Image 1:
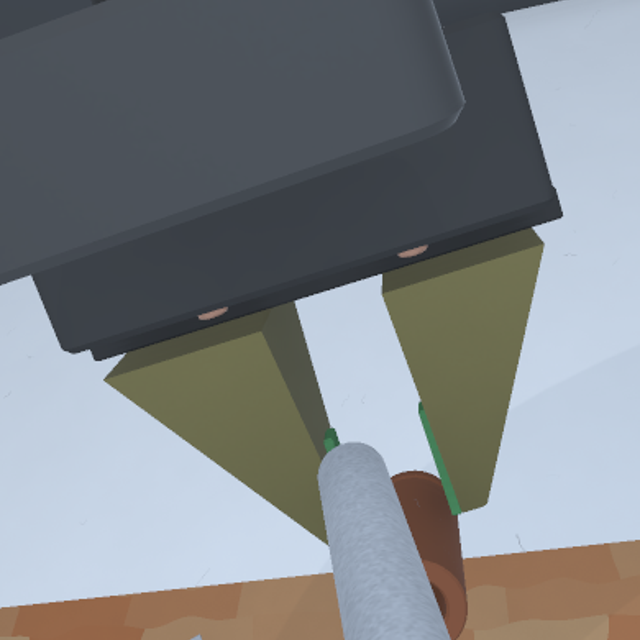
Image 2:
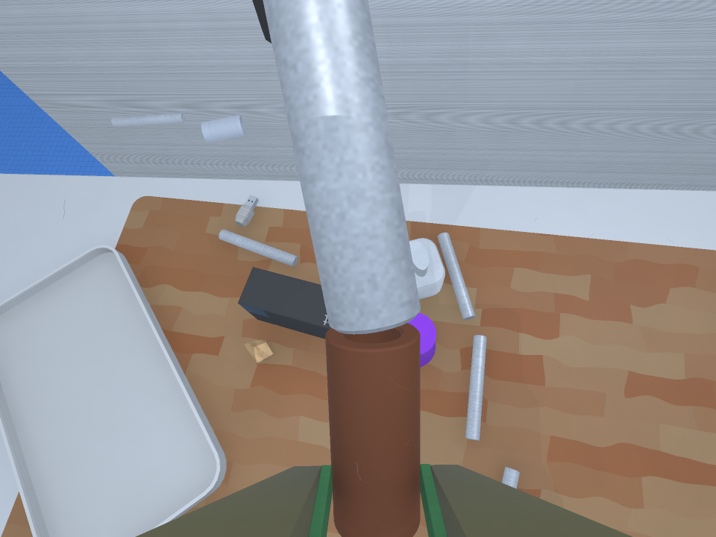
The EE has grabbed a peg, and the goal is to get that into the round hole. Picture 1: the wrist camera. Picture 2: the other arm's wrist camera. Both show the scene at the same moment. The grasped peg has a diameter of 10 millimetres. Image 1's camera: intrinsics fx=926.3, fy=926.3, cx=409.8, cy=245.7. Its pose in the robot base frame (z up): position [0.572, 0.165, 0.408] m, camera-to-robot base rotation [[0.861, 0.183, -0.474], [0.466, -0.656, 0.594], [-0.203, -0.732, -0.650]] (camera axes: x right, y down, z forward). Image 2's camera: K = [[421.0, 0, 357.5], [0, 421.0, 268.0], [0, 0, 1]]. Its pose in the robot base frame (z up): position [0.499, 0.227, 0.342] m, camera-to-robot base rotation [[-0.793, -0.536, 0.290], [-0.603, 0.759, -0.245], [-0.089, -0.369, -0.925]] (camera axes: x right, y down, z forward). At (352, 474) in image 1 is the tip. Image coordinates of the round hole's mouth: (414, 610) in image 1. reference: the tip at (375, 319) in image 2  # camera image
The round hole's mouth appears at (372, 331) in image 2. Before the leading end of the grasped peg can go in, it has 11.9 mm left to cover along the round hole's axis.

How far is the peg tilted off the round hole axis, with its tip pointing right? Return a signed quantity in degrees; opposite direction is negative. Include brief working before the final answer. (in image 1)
Tip at (352, 474)
30 mm back along its center line: (378, 572)
If it were straight, that would be at (334, 575)
The difference has a component of 43.4 px right
At about 8.85 px/mm, that's 43.4 / 8.85 = 4.9 mm
Its tail end leans asin(4.9 / 30) = 9° that way, so its tip points left
So: -9
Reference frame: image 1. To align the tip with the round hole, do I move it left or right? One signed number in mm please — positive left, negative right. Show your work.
Tip at (352, 474), round hole at (414, 610)
Gap along the axis ≈ 11.9 mm
Pushed straight in, it lands at (356, 445)
Its miss has a component of 68.3 px left
Scale that way ≈ 6.26 px/mm
Offset = 68.3 / 6.26 = 10.9 mm
So: -10.9
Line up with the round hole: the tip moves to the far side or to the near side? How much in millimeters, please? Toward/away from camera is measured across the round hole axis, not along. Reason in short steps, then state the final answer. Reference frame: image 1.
Image 1: tip at (352, 474), round hole at (414, 610)
Image 2: tip at (375, 319), round hole at (372, 331)
Let g be the gap along the axis, d the offset away from image 1's camera, and s the offset to the right in image 1
s ≈ -10.9 mm
In image 1 it looks -18.5 mm out along the axis: 0.49 g + 0.87 d + 0.06 s = -18.5
In image 2 it looks 1.3 mm out along the axis: 0.94 g + 0.32 d + 0.12 s = 1.3
Solving: g = 12.1 mm, d = -27.3 mm
So: far side, 27.3 mm
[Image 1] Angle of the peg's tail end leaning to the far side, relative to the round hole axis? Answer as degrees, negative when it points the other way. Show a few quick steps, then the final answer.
Tip at (352, 474)
30 mm back along its center line: (378, 572)
If it were straight, that would be at (334, 575)
The difference has a component of 3.8 px to the near side
At about 8.33 px/mm, that's 3.8 / 8.33 = 0.5 mm
Its tail end leans asin(0.5 / 30) = 1° that way, so its tip points to the far side
So: -1
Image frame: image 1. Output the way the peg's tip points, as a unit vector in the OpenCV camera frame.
[-0.16, -0.13, 0.98]
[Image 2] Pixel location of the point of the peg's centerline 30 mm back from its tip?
(320, 27)
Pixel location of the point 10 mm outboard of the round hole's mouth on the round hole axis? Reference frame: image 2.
(371, 278)
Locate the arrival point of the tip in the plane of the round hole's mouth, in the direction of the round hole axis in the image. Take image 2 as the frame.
(377, 420)
